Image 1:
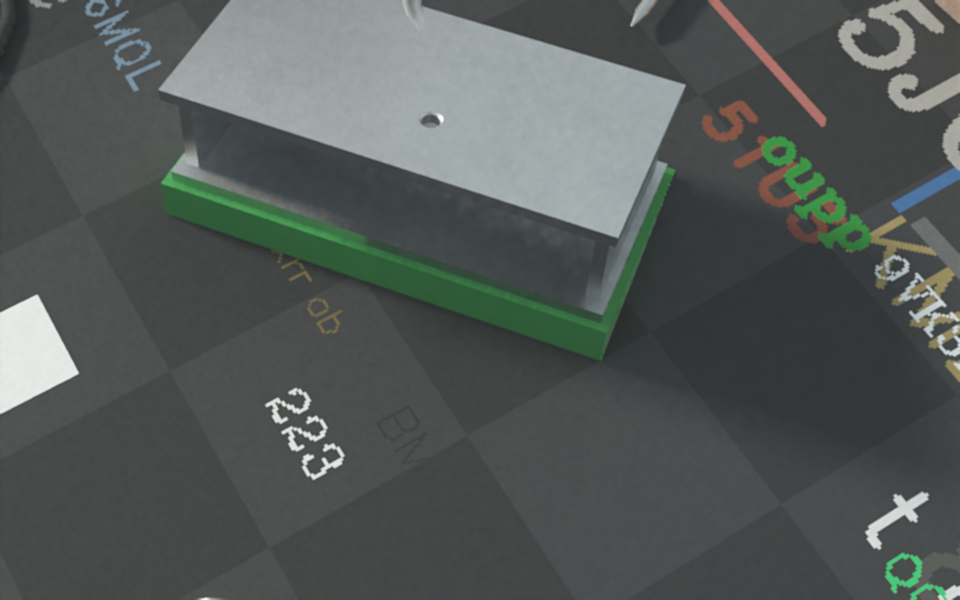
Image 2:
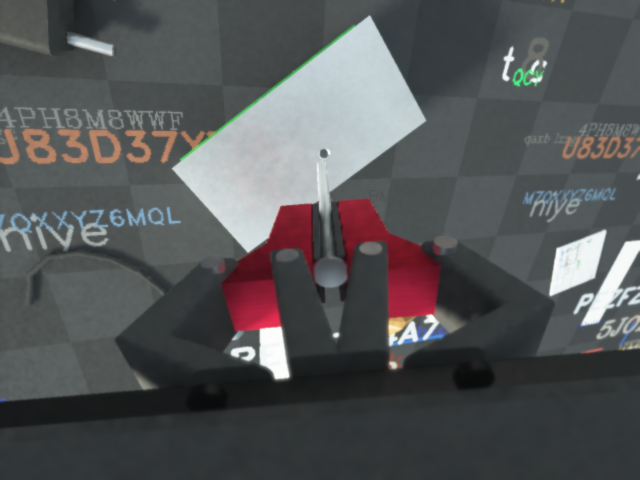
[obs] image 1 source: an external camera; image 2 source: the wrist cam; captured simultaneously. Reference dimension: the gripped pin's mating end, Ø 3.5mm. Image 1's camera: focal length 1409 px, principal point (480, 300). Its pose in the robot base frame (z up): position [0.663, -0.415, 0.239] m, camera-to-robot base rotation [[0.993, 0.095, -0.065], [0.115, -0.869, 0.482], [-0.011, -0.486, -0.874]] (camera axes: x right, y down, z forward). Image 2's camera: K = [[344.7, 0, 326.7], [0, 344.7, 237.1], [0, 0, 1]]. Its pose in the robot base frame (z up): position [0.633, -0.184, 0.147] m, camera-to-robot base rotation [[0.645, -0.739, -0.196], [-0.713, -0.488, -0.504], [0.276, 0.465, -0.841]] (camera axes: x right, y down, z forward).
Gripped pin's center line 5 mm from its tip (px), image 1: (415, 11)
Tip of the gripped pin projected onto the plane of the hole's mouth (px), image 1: (418, 107)
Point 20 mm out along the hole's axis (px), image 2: (332, 159)
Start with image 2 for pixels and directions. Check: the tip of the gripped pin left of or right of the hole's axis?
Left
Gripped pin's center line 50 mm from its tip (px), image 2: (326, 225)
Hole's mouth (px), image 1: (431, 119)
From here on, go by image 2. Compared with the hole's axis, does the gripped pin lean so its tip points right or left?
Right
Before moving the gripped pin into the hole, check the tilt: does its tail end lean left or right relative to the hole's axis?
Left
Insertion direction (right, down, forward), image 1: [-0.06, 0.63, 0.77]
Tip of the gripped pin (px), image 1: (420, 31)
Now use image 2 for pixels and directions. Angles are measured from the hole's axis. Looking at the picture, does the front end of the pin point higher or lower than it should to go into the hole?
higher
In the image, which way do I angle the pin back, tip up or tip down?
Tip down
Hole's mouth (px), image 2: (324, 153)
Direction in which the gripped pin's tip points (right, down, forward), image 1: [0.19, 0.61, 0.77]
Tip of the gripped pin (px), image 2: (321, 160)
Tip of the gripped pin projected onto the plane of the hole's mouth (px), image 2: (313, 154)
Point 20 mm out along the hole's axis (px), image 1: (434, 45)
